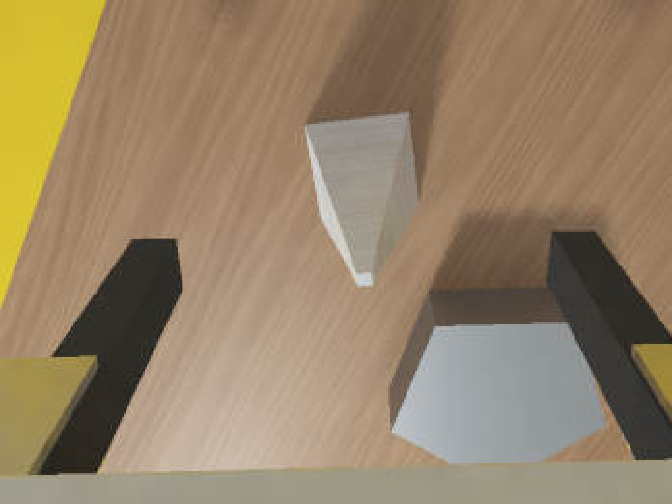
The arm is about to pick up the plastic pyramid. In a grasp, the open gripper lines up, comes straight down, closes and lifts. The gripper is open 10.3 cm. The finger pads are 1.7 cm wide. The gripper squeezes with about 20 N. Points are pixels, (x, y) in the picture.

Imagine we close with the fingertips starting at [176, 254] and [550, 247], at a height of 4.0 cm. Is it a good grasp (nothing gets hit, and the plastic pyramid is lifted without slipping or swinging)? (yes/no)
yes
